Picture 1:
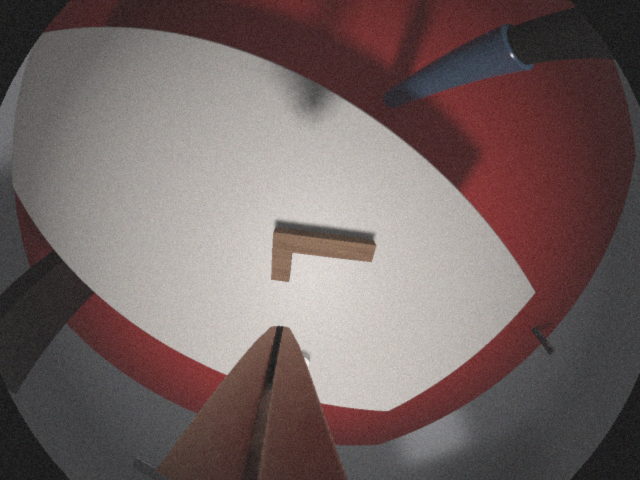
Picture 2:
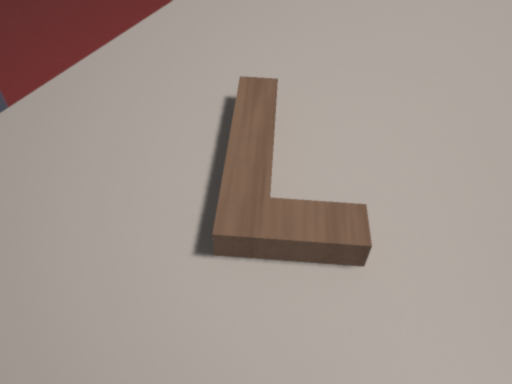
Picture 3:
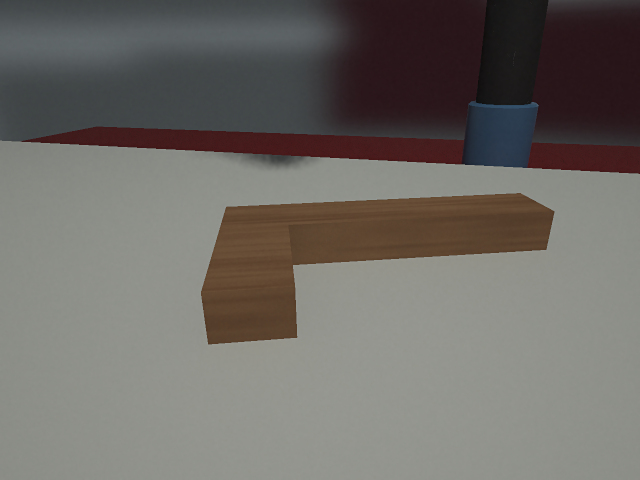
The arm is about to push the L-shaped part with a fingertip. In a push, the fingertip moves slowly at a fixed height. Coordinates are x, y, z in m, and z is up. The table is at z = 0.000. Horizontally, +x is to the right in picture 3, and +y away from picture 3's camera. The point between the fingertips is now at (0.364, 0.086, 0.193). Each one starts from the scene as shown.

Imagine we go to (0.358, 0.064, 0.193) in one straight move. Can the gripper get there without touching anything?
Yes.

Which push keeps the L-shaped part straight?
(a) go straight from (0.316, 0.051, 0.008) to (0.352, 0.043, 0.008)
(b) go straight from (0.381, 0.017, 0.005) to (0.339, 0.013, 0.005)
(a)

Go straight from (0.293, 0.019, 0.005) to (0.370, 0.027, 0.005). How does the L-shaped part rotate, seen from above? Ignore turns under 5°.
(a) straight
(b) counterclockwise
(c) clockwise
b

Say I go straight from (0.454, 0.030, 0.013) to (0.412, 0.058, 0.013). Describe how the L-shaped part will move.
It slides, and turns counterclockwise by about 15° (seen from above).

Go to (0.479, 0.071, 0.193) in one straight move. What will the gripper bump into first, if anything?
Nothing

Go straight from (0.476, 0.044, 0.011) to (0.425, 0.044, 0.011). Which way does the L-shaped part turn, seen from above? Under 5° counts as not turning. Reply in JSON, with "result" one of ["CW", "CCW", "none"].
{"result": "none"}

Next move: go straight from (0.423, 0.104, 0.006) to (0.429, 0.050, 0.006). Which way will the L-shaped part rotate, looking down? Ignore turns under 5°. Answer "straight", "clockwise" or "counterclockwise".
clockwise

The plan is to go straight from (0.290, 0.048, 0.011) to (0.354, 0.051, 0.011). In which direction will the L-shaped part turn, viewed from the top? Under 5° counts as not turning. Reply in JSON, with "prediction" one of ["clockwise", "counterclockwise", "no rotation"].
{"prediction": "no rotation"}

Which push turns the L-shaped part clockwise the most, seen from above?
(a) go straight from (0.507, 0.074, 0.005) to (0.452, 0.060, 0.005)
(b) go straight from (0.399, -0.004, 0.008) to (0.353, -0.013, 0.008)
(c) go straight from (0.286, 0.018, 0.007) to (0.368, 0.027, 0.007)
(b)

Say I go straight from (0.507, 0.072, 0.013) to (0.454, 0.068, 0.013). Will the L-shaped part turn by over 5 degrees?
No.
